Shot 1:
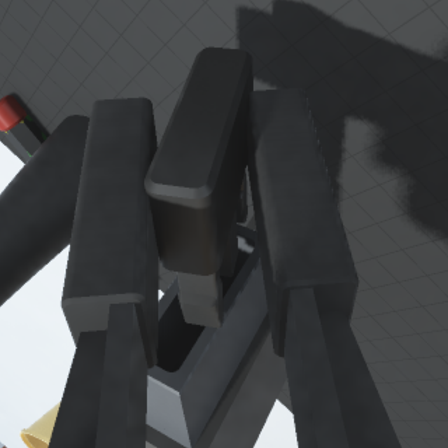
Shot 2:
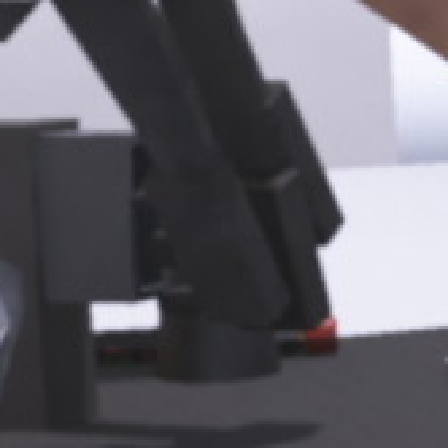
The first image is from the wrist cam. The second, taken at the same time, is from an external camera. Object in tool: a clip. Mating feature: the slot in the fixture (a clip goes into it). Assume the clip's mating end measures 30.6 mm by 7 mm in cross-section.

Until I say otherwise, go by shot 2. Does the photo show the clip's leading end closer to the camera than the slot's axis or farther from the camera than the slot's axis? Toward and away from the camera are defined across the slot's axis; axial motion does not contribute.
Farther

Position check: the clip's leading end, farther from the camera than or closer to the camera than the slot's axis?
Farther

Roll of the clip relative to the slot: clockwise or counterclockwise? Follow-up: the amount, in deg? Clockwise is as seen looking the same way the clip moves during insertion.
17° counterclockwise

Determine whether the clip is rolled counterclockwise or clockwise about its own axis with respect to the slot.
Counterclockwise

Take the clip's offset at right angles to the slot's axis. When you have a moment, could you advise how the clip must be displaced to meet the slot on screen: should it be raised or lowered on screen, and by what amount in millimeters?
Raised, 7.1 mm

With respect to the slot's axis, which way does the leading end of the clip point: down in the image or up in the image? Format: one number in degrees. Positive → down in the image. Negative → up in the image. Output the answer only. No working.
0

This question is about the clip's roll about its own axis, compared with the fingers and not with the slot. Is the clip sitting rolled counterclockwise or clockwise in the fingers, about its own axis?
Clockwise
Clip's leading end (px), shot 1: x=218, y=263
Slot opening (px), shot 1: x=201, y=293
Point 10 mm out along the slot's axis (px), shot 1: x=197, y=263
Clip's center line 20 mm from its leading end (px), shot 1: x=212, y=198
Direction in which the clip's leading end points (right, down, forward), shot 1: [0.04, 0.74, 0.67]
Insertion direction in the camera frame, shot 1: [0.03, 0.74, 0.67]
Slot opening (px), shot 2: x=147, y=216
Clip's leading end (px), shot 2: x=152, y=249
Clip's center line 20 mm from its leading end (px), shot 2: x=226, y=250
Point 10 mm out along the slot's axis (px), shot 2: x=183, y=216
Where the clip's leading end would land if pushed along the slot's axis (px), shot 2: x=150, y=249
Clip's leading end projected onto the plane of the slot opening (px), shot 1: x=218, y=265
